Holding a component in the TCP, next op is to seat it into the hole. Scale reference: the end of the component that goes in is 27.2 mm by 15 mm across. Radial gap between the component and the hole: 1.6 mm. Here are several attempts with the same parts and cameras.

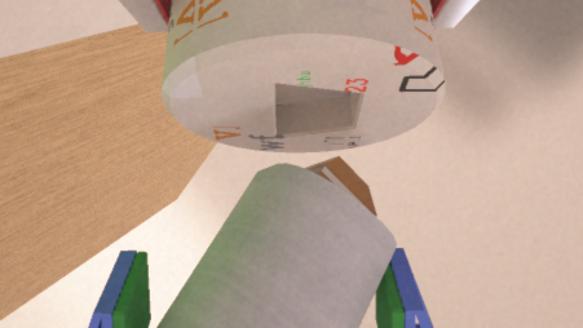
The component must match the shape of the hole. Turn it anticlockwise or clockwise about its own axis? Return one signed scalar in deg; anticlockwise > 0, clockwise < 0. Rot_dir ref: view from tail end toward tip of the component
23
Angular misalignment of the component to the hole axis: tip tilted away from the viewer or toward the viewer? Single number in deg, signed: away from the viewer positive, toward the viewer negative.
6
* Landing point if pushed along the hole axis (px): [335, 112]

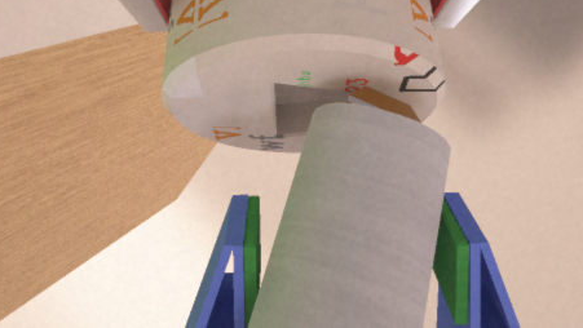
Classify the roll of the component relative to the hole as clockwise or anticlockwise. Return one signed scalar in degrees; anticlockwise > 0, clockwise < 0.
0
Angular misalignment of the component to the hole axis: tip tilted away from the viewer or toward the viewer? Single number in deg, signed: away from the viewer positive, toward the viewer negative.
3
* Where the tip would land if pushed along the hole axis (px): [383, 101]

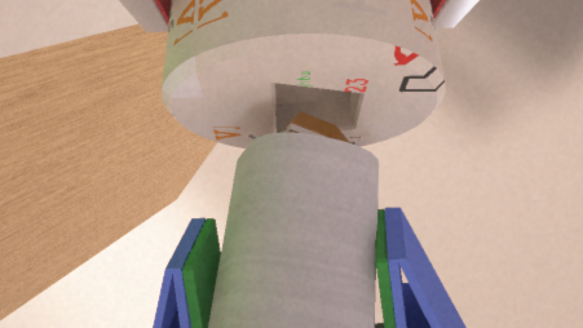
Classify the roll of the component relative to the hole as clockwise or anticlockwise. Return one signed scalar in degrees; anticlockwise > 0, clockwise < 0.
-17
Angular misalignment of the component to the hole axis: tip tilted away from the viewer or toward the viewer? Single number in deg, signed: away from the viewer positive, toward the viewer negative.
2
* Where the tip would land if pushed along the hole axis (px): [307, 118]

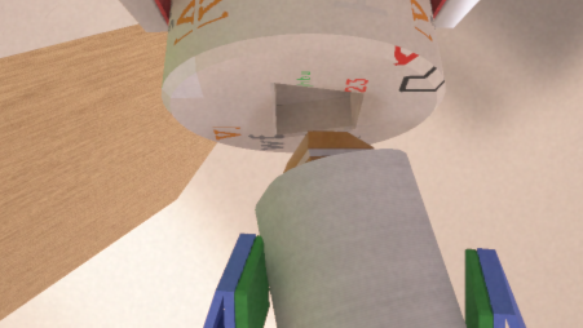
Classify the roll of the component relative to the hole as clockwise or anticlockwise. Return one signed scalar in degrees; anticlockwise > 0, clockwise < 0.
-15
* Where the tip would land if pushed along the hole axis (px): [316, 101]

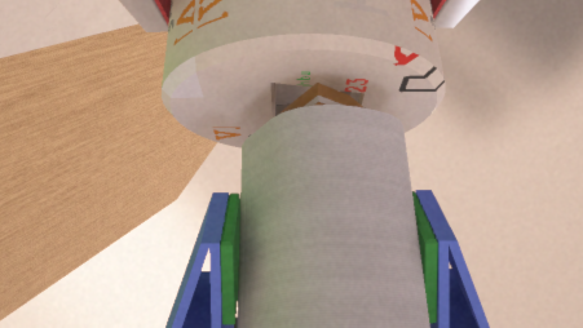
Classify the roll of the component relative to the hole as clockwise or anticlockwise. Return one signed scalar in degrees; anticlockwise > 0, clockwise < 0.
-26
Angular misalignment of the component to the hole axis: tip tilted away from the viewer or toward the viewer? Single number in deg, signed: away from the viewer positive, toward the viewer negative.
0
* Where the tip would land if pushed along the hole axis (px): [317, 100]

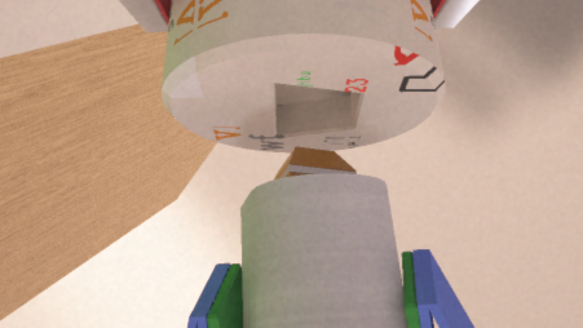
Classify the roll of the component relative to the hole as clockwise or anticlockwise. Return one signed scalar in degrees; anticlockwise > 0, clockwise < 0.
-13
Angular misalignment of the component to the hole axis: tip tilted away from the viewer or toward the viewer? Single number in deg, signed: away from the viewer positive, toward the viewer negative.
0
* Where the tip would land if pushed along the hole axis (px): [305, 115]
